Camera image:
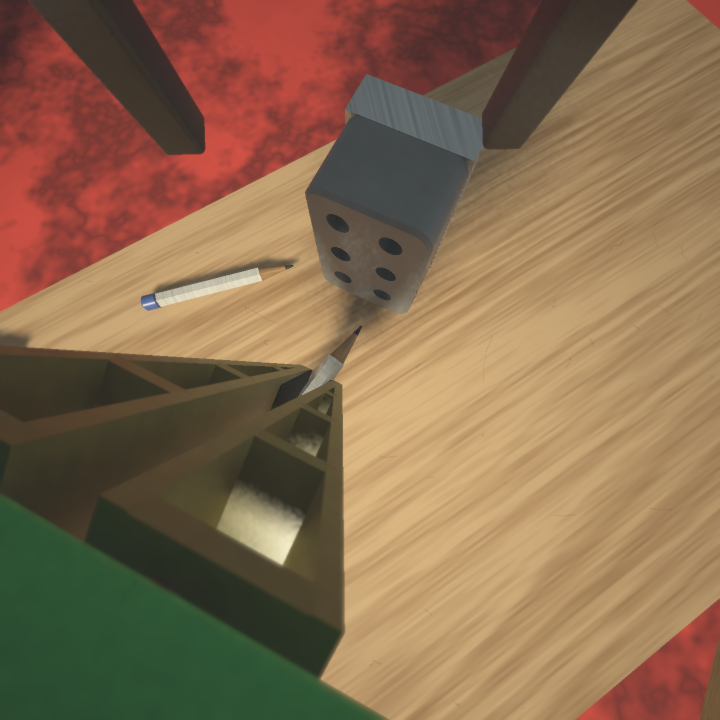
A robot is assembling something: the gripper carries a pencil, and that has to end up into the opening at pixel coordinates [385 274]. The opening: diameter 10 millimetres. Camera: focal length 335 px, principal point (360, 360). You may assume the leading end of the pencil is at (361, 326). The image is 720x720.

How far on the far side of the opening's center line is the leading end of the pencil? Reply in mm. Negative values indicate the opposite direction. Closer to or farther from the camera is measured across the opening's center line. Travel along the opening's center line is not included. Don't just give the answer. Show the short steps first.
Leading end at (361, 326), opening at (385, 274)
Gap along the axis ≈ 24.1 mm
Pushed straight in, it lands at (384, 282)
Its miss has a component of 7.6 px farther from the camera
Scale that way ≈ 0.98 px/mm
Offset = 7.6 / 0.98 = 7.8 mm
So: 7.8
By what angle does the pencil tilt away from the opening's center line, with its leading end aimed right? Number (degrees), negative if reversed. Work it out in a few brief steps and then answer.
Leading end at (361, 326)
30 mm back along its center line: (321, 379)
If it were straight, that would be at (331, 384)
The difference has a component of 11.4 px left
At about 2.29 px/mm, that's 11.4 / 2.29 = 5.0 mm
Its rear end leans asin(5.0 / 30) = 10° that way, so its leading end points right
So: 10
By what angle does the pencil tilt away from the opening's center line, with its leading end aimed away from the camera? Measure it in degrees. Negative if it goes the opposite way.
-2
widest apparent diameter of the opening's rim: 22 px
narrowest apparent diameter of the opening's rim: 10 px
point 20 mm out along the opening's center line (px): (366, 312)
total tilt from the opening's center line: 10 deg
